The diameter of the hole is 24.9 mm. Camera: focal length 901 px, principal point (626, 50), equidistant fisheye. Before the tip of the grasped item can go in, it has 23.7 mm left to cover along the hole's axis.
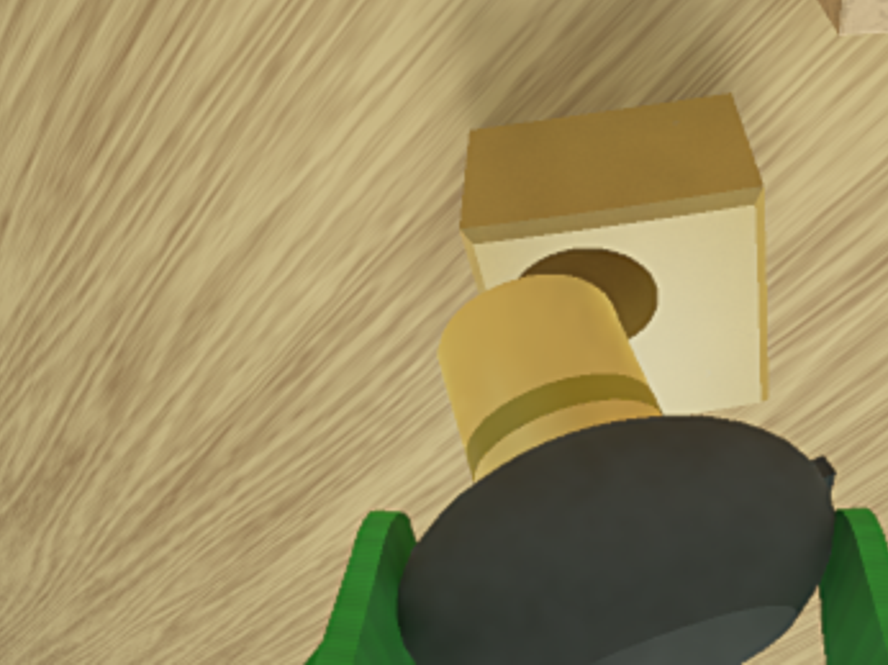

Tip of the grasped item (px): (524, 332)
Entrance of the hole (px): (584, 302)
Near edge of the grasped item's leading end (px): (522, 277)
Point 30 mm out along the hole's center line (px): (596, 446)
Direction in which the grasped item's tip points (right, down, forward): [-0.35, -0.55, 0.76]
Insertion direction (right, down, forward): [-0.09, -0.48, 0.87]
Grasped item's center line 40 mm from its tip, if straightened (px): (528, 600)
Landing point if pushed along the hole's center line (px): (525, 221)
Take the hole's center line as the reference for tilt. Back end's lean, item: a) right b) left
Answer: a
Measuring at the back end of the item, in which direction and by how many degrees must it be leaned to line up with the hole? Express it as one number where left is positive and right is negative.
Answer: +16°
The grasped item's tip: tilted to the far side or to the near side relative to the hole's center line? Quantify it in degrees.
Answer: Near side, 7°
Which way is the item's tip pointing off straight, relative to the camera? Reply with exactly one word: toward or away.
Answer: toward
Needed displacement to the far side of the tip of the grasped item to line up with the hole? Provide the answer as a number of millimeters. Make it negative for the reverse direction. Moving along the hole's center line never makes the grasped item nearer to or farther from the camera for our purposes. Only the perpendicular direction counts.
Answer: +18.2
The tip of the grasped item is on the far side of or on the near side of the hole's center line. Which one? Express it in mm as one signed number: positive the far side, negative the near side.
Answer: -18.2
